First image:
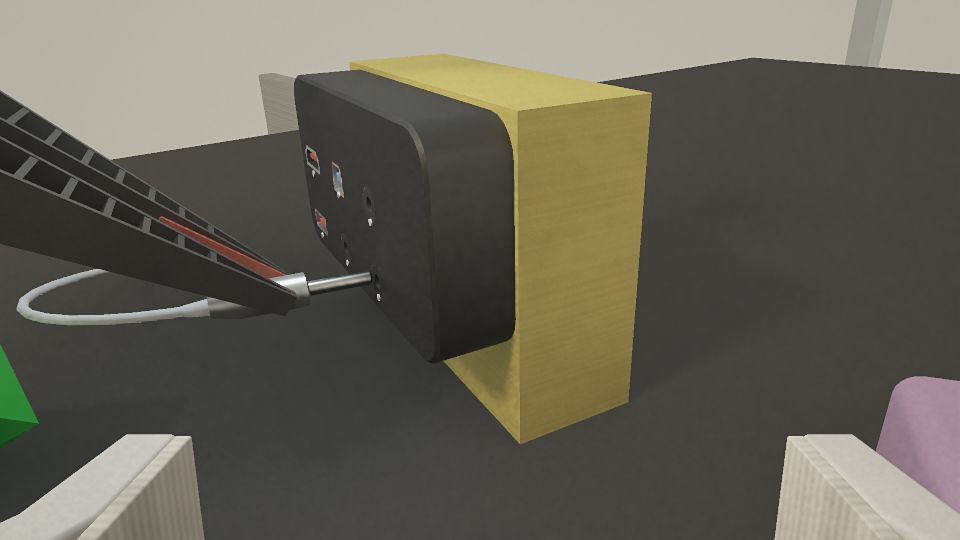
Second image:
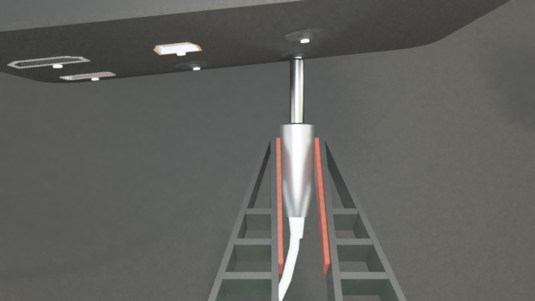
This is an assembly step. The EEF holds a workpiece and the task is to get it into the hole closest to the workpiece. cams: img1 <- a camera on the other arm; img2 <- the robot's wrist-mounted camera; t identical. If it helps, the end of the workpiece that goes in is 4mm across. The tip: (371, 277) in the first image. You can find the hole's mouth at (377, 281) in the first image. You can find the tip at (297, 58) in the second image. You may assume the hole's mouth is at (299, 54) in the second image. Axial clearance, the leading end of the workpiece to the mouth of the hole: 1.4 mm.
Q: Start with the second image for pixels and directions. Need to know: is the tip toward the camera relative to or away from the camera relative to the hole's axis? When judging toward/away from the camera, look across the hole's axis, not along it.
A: Toward
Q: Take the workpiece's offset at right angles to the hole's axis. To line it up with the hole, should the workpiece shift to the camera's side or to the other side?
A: the other side
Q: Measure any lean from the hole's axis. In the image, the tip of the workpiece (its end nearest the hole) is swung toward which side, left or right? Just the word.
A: right
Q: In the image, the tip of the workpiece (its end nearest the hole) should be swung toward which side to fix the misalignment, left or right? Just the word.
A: left
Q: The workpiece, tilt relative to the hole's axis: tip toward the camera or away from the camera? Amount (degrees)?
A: Away, 1°
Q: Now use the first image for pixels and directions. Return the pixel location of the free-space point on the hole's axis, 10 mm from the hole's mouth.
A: (343, 289)
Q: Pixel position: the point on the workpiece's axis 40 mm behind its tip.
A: (220, 305)
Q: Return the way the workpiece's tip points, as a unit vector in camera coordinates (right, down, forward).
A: [0.92, -0.18, 0.34]
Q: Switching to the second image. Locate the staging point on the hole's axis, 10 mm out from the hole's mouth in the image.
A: (302, 90)
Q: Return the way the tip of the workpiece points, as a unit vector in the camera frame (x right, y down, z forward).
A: [0.00, -1.00, -0.03]
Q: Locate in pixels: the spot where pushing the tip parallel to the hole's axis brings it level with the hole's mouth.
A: (296, 53)
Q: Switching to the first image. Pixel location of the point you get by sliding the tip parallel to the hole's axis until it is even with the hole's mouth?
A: (376, 275)
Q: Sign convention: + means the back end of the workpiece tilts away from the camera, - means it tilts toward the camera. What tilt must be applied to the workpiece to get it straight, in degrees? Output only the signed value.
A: -5
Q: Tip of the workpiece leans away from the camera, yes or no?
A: No
